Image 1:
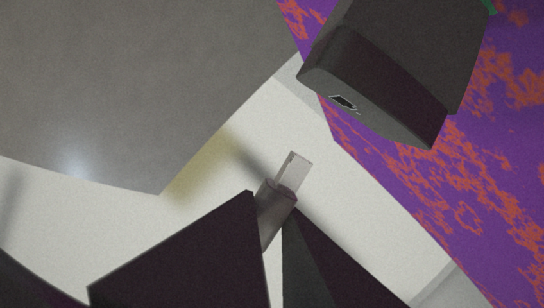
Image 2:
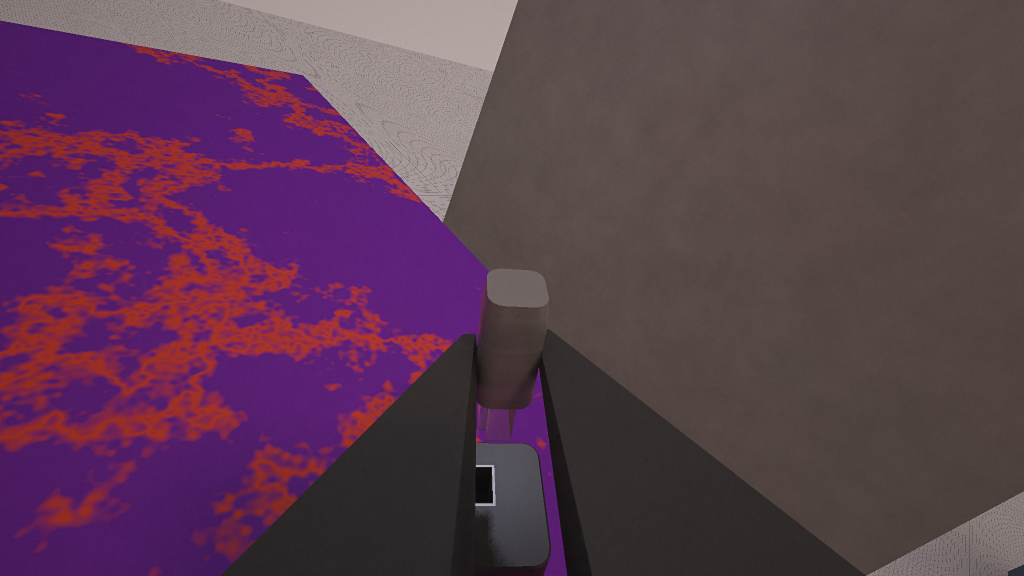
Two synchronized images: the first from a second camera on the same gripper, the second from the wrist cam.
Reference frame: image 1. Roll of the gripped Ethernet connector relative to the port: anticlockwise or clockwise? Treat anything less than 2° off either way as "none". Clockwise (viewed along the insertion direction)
none

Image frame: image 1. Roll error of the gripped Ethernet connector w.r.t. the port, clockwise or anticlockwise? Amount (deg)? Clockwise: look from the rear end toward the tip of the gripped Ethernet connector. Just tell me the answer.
0.0°

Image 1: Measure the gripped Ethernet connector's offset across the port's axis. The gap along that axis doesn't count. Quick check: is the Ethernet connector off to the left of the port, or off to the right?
It's off to the left.

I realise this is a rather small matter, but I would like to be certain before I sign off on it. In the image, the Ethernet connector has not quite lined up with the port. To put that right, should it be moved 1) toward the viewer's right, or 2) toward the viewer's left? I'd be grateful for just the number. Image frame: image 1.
1

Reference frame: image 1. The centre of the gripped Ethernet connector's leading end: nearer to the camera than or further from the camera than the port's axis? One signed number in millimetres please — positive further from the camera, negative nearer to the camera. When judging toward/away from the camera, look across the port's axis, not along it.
1.6
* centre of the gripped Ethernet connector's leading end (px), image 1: (300, 156)
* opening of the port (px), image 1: (341, 101)
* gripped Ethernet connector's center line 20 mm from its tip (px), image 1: (275, 198)
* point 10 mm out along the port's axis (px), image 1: (329, 122)
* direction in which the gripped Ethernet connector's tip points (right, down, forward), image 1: [0.50, -0.86, -0.11]
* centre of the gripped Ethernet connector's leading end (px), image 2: (497, 423)
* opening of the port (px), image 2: (481, 484)
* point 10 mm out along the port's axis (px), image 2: (483, 466)
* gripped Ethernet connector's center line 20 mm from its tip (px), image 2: (504, 373)
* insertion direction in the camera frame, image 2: [-0.11, 0.80, 0.58]
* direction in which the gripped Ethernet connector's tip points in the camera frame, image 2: [-0.11, 0.80, 0.58]
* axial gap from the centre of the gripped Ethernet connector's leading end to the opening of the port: 27.3 mm
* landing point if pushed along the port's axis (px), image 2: (489, 477)
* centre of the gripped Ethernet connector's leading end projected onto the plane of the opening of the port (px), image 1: (334, 97)
